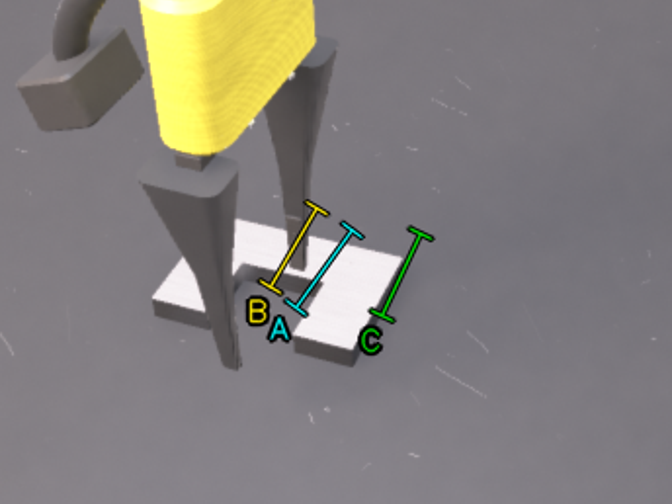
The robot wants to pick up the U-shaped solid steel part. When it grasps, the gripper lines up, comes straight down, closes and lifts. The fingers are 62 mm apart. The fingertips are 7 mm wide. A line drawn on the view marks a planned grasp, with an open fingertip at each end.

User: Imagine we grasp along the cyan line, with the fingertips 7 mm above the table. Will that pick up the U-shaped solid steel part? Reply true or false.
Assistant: true
